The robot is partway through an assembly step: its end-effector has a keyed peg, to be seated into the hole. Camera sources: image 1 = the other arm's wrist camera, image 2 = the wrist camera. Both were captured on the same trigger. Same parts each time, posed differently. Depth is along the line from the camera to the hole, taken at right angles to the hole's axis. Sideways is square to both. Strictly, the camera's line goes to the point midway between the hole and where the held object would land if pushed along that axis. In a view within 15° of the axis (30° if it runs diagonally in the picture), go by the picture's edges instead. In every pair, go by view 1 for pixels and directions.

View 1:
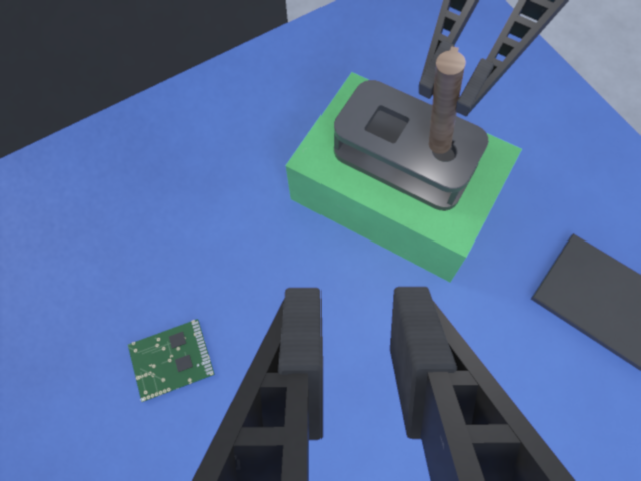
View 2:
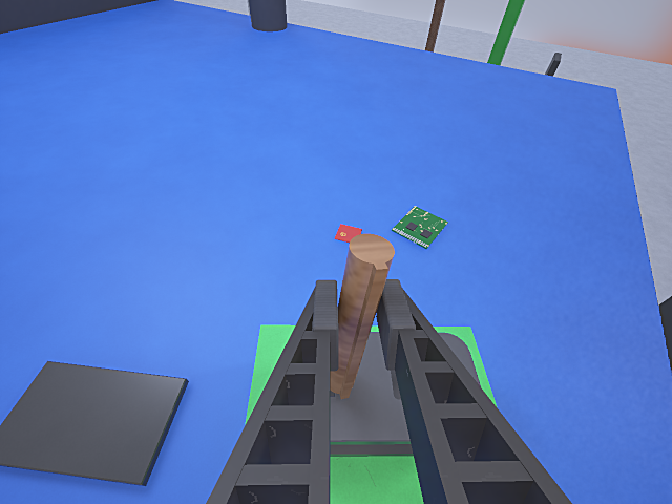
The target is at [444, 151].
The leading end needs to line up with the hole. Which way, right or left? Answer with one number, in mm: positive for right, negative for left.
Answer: +3.4
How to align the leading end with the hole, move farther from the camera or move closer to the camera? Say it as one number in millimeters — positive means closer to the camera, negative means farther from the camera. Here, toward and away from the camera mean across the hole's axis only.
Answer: +2.7
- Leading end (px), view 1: [439, 144]
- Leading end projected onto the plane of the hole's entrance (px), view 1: [439, 145]

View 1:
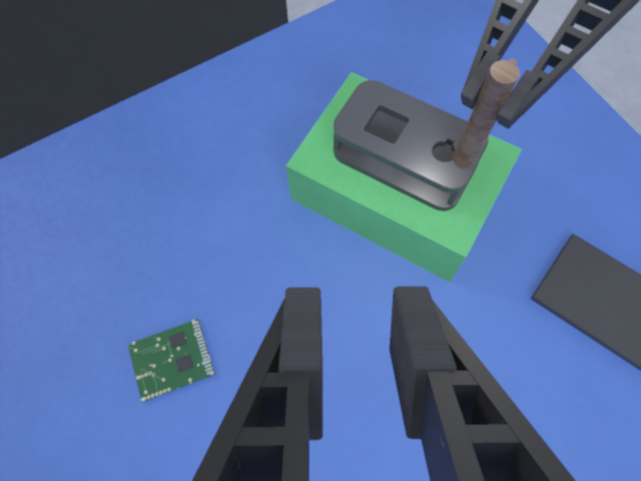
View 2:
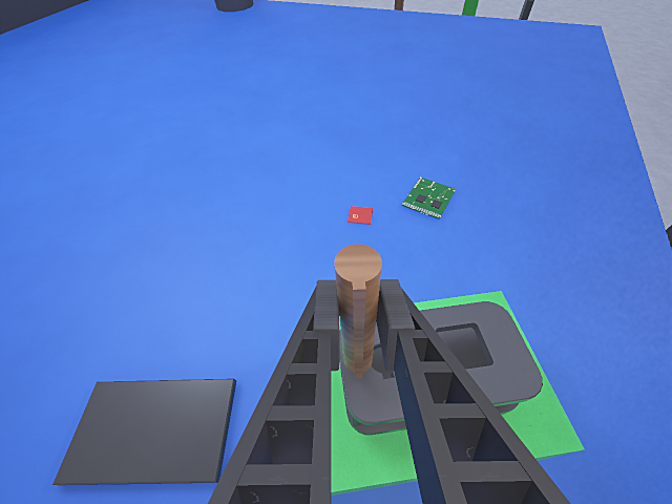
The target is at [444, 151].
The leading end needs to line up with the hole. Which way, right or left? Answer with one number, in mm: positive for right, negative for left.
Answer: -10.7
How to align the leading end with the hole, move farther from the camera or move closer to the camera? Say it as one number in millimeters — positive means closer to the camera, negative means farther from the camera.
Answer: -1.6
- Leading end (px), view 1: [464, 159]
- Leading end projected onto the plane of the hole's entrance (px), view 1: [463, 160]

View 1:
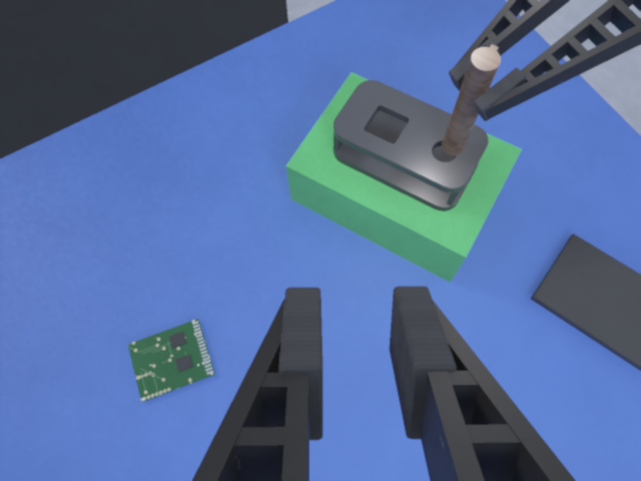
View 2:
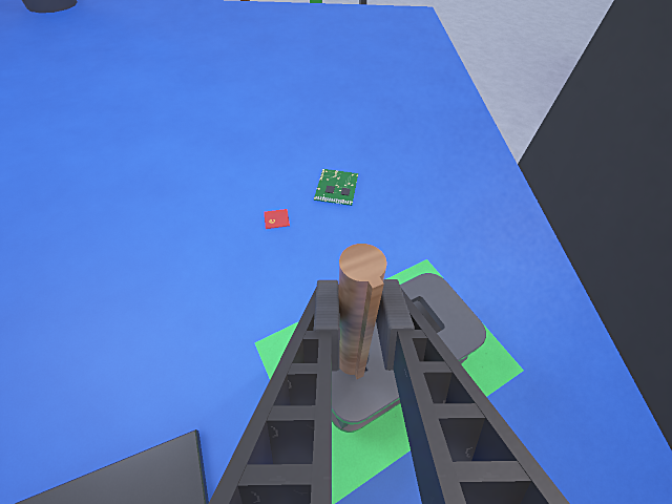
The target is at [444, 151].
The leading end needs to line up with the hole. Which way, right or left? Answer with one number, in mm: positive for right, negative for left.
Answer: -3.1
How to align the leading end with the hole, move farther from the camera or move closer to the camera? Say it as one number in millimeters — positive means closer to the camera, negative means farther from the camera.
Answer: +2.1
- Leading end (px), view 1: [452, 145]
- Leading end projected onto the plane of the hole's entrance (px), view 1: [451, 149]

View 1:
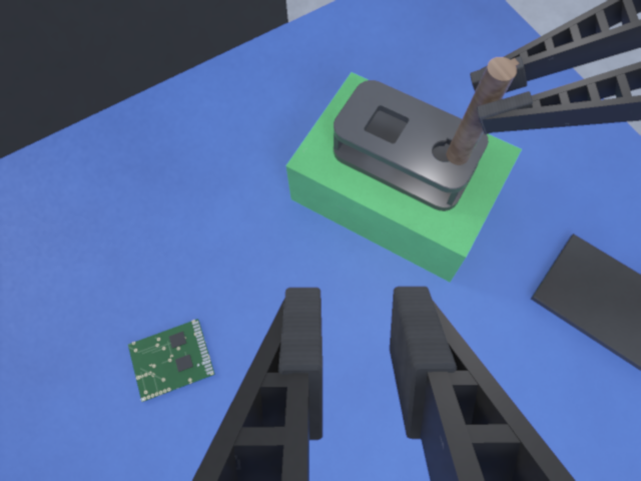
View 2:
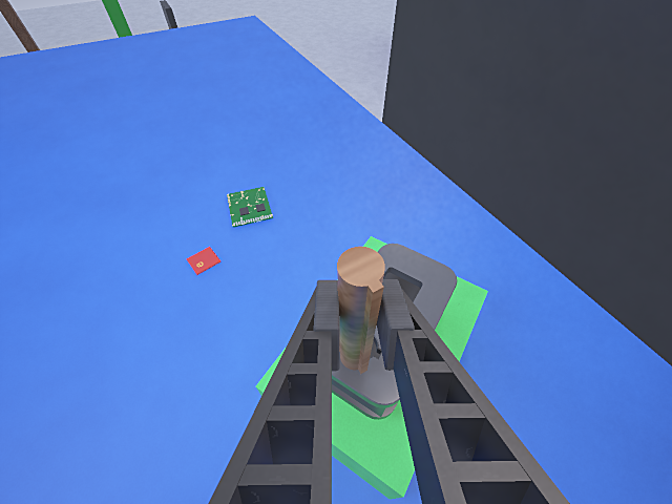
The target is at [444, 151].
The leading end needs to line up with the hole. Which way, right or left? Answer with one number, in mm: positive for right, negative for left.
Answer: -6.9
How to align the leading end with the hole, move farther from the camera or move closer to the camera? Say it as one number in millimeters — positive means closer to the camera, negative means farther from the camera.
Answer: -1.3
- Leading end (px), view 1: [457, 155]
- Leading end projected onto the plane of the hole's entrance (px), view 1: [456, 157]

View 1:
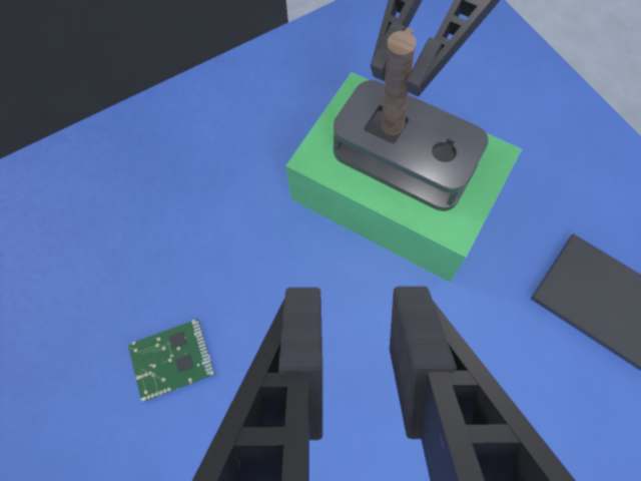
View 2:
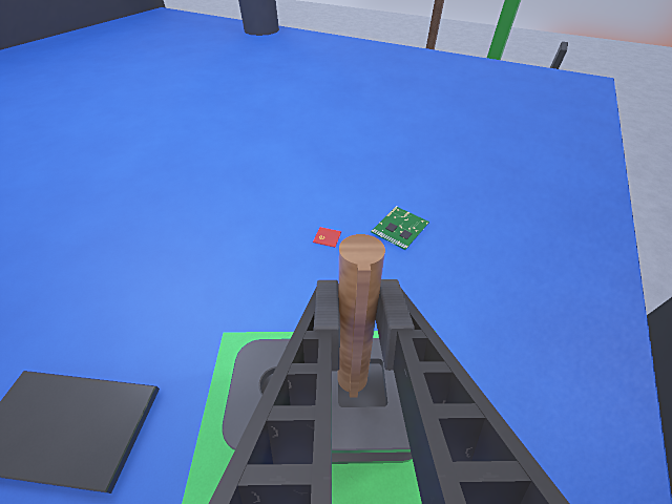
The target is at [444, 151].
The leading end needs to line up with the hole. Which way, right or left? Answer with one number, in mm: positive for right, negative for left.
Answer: +28.9
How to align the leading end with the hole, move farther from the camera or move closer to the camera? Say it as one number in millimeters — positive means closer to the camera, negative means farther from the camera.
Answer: +6.6
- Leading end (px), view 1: [392, 125]
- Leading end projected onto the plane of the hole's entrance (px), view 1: [392, 128]

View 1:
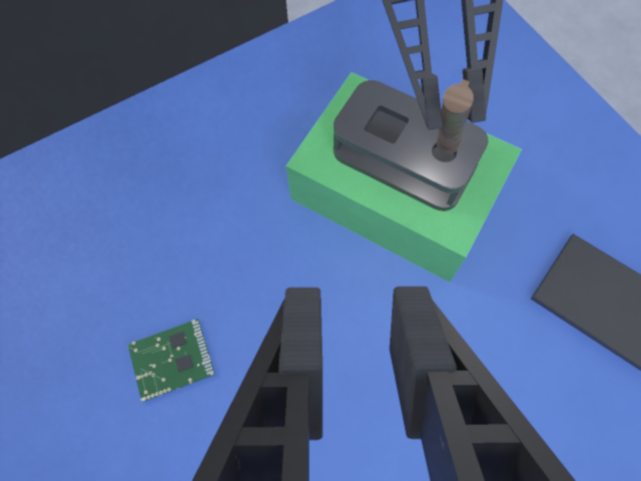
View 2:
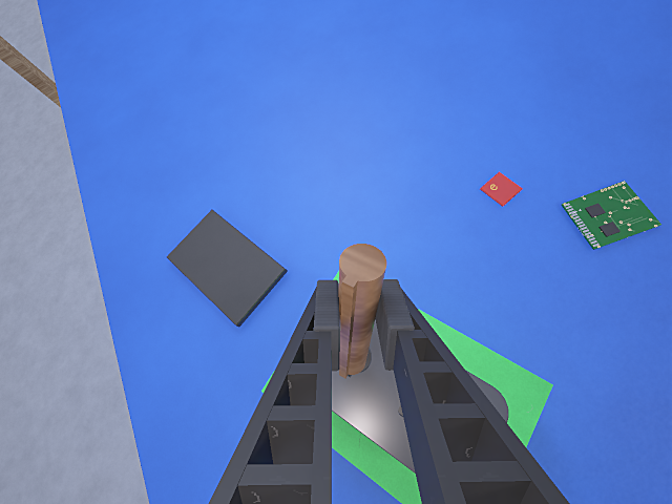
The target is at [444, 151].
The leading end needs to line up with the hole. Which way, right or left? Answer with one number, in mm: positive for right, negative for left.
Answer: -0.4
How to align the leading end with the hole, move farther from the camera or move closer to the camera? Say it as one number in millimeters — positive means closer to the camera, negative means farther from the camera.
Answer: +2.2
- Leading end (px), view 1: [448, 142]
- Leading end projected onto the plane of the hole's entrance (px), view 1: [446, 148]
